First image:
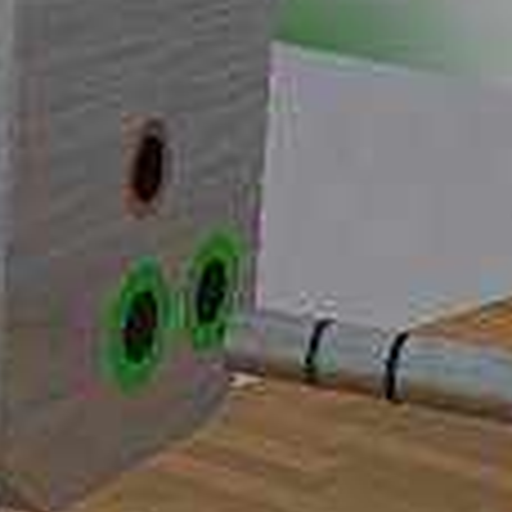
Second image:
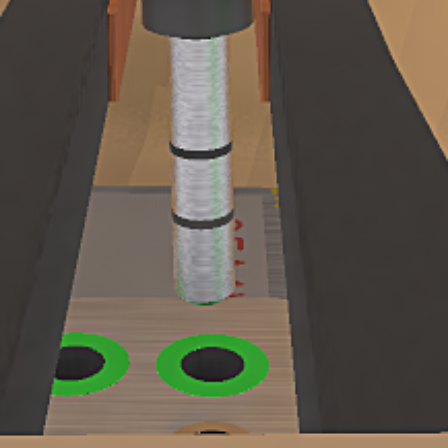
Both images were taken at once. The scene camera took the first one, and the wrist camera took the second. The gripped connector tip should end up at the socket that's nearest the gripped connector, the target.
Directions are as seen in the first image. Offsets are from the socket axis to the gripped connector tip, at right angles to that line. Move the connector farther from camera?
No
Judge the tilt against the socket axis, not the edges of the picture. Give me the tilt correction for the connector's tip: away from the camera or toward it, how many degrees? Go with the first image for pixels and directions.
Away from the camera, 2°
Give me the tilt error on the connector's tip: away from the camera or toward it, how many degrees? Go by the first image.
Toward the camera, 2°
